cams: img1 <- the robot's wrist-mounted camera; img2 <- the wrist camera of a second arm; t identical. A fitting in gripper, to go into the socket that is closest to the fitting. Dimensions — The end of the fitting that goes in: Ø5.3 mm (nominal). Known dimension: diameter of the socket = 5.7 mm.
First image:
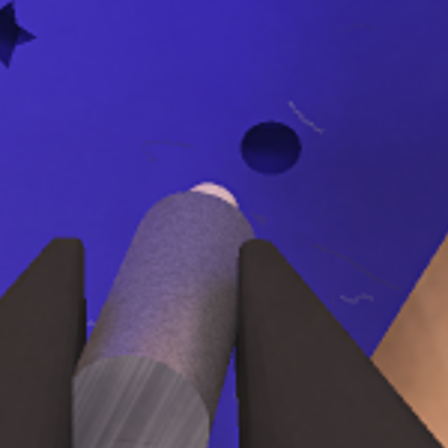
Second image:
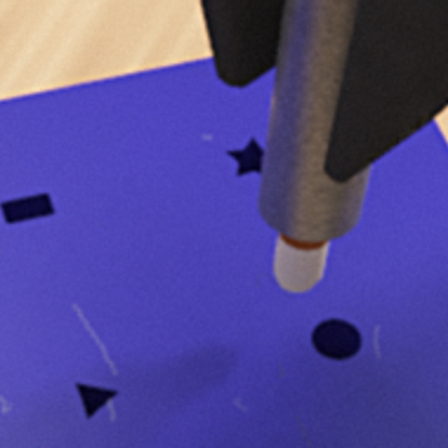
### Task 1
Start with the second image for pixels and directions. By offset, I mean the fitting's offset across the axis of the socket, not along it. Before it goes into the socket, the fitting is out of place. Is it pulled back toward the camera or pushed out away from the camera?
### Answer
Pushed out
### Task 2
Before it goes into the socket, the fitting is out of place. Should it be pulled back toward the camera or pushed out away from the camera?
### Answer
Pulled back
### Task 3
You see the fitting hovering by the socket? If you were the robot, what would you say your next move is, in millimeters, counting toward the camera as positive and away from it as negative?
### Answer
+1.2 mm
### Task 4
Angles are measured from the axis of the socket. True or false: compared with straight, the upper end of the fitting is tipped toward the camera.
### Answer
False
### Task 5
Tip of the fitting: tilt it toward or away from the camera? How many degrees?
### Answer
Away, 9°
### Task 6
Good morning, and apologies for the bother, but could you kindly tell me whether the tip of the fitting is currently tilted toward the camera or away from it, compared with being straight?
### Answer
Toward
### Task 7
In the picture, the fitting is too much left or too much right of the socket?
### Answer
Too much left
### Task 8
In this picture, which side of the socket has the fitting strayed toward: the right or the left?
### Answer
It has strayed toward the left.
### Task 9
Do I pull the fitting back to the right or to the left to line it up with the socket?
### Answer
right
